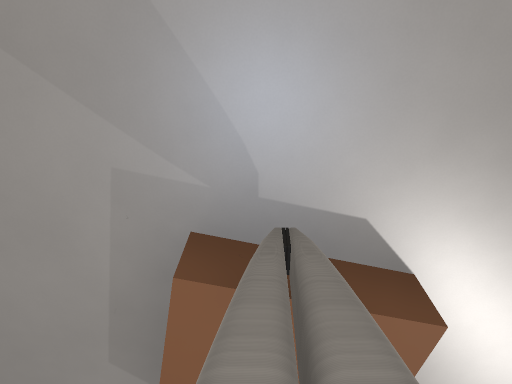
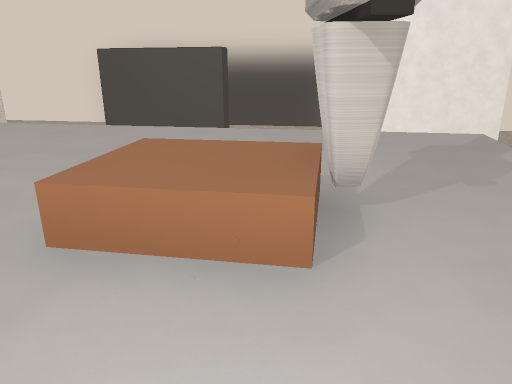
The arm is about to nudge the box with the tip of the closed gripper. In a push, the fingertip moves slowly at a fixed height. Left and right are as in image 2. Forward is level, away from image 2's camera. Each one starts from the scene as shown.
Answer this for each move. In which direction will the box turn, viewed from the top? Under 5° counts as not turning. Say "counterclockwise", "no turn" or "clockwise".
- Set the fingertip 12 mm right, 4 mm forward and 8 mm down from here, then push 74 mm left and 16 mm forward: counterclockwise
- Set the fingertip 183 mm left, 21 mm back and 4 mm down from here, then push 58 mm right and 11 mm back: counterclockwise
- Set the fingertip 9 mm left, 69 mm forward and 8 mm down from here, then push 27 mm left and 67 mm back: clockwise
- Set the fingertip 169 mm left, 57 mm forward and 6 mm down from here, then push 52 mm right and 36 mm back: no turn
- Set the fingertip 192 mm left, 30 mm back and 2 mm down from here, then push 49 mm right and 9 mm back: counterclockwise
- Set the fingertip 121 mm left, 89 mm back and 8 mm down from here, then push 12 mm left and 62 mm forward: clockwise
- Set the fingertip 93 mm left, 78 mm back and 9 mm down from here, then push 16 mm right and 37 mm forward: counterclockwise
